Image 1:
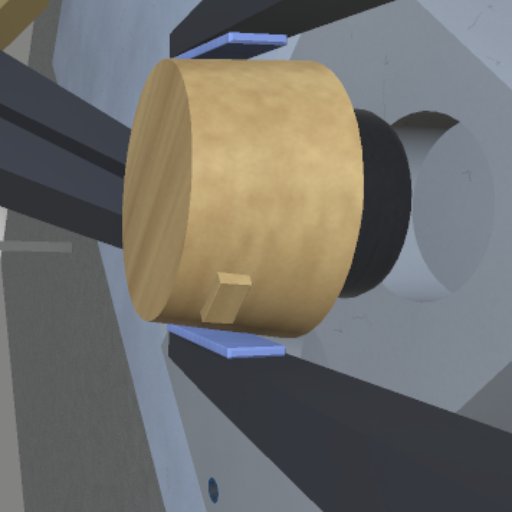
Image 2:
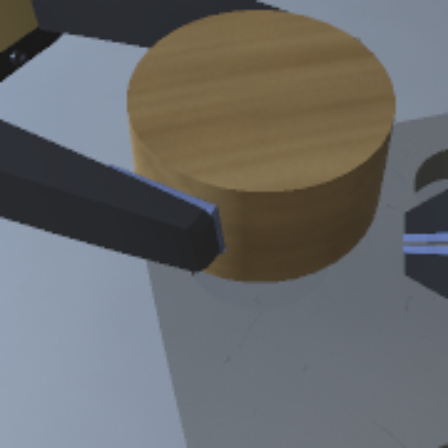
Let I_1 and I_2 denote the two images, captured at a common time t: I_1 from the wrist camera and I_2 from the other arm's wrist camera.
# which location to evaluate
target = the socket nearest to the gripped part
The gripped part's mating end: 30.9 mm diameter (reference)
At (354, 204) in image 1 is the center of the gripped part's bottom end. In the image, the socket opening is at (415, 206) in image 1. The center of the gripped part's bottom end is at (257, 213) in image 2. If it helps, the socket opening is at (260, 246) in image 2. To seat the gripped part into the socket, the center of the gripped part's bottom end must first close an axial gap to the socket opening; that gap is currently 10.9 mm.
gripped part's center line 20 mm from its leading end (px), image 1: (234, 195)
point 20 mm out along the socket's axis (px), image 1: (302, 202)
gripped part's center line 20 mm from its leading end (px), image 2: (259, 145)
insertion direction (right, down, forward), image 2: [0.04, 0.60, 0.80]
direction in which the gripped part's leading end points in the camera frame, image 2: [-0.01, 0.54, 0.84]
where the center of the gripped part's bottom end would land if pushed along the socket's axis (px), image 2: (259, 246)
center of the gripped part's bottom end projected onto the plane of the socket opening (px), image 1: (416, 206)
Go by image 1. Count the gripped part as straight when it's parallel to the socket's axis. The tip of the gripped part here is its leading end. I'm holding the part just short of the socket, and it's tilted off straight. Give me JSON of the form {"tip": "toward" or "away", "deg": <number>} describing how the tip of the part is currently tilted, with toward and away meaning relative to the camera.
{"tip": "toward", "deg": 5}
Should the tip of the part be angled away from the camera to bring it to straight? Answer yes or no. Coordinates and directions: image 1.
yes
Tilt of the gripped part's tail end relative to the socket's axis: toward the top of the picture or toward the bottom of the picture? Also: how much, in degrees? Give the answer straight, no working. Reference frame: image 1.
2° up
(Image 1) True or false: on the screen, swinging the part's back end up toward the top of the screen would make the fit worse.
True
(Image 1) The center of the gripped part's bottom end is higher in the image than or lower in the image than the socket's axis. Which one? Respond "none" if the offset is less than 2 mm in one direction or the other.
none
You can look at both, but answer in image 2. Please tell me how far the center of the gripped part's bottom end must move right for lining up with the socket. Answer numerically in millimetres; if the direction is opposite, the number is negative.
0.1
